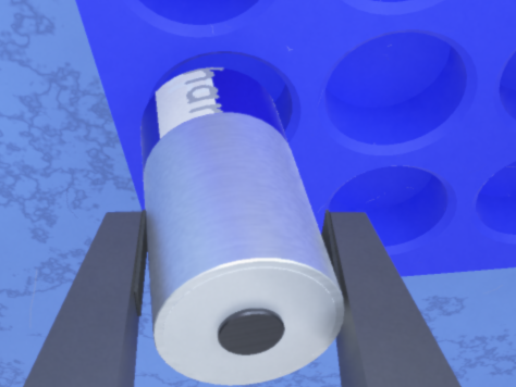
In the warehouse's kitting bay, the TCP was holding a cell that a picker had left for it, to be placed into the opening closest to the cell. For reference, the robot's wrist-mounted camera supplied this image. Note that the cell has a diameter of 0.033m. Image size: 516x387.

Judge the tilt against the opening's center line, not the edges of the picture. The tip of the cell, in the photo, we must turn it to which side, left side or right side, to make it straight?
right
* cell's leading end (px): [209, 127]
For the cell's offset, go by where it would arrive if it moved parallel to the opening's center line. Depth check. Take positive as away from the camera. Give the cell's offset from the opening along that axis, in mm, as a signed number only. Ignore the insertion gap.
-4.2
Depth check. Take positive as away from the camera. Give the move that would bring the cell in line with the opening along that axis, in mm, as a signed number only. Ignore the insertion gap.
+4.2
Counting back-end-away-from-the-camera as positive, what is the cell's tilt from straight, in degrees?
-6 degrees
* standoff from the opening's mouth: 9.6 mm
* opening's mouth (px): [224, 116]
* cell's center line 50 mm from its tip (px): [240, 281]
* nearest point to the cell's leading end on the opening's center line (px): [224, 140]
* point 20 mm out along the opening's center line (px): [224, 170]
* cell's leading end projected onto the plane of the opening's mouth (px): [209, 102]
